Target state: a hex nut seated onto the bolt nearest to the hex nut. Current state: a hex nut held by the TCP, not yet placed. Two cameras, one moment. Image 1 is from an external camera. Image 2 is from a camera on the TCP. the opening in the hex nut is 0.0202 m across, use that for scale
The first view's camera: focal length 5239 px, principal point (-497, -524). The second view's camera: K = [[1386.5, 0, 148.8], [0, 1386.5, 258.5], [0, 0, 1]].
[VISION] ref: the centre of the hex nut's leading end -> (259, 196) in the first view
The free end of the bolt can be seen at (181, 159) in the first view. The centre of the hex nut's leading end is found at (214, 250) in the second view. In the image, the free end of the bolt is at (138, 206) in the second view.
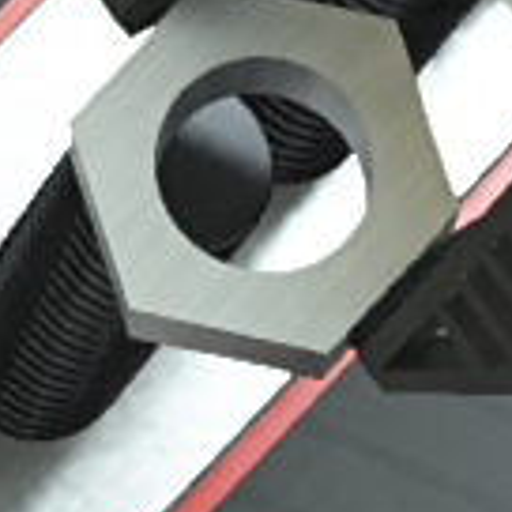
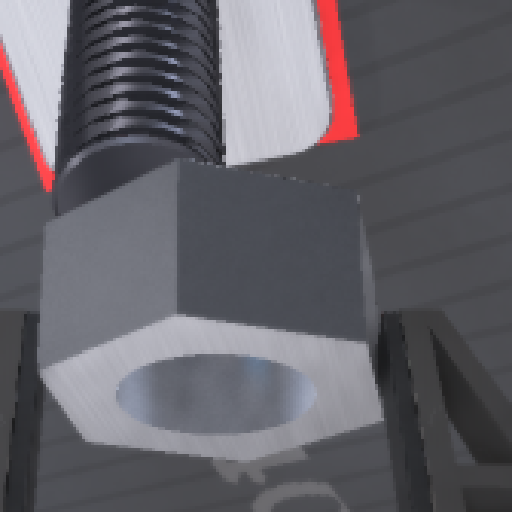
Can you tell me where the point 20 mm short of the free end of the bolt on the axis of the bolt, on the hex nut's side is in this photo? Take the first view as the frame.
(236, 86)

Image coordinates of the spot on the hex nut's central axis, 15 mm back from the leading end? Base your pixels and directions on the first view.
(262, 167)

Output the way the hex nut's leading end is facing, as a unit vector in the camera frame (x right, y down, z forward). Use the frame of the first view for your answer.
[0.11, 0.31, 0.94]

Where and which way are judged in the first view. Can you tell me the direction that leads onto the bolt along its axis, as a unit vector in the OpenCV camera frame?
[-0.15, 0.46, 0.88]

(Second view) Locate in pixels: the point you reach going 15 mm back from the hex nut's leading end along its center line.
(215, 378)

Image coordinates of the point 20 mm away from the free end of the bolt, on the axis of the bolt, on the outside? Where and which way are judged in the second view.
(135, 337)

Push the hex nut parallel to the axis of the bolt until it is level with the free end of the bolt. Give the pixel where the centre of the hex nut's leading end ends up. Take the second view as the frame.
(212, 201)

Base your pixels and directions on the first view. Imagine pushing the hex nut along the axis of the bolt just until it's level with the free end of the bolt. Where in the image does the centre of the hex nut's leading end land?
(236, 224)

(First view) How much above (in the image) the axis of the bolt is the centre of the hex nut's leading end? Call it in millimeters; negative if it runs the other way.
-6

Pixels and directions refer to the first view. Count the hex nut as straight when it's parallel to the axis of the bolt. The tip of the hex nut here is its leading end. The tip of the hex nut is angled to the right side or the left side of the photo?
It is angled to the right side.

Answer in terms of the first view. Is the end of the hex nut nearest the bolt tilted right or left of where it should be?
right

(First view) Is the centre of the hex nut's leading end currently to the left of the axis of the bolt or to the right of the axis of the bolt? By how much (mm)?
Right, 5 mm

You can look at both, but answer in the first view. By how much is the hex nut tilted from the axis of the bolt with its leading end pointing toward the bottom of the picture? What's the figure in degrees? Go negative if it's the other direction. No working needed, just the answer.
-9

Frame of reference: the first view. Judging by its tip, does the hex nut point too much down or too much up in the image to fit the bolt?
up

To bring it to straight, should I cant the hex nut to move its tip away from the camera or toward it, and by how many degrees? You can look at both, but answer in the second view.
Tip away from the camera, 18°

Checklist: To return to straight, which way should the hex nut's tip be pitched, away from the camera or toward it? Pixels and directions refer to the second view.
The tip should be pitched 18° away from the camera.
